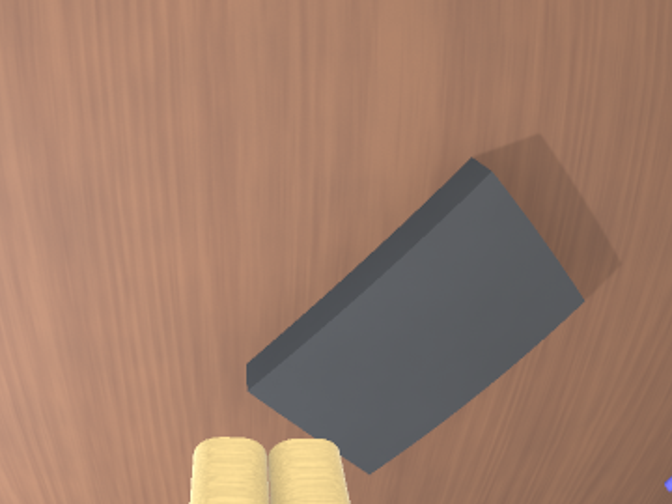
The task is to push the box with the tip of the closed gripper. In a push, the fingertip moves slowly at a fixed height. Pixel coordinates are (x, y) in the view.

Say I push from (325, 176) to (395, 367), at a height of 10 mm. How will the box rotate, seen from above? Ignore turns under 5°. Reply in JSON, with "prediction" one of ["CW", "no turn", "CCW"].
{"prediction": "CCW"}
